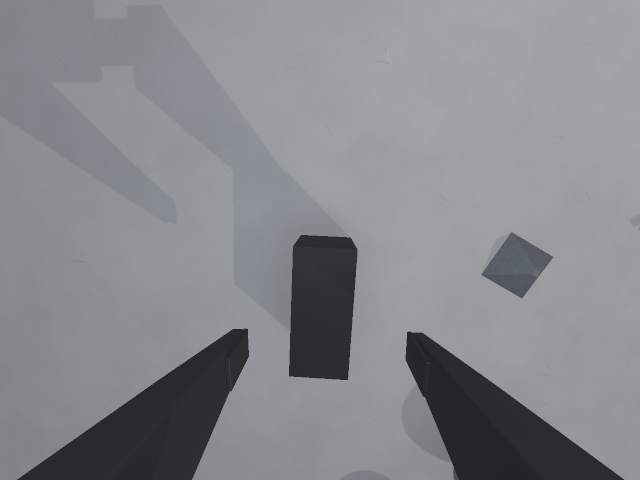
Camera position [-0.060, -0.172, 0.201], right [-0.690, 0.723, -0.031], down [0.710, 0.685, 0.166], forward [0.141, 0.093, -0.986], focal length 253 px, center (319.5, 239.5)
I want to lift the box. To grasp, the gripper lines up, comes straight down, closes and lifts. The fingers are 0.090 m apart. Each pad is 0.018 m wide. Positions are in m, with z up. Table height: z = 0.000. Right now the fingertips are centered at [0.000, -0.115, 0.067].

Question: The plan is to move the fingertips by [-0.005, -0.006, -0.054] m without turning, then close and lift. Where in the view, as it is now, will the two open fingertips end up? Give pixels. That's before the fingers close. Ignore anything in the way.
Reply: [268, 294] and [384, 296]

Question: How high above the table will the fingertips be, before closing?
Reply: 0.013 m

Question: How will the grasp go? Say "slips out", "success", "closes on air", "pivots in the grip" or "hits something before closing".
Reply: success
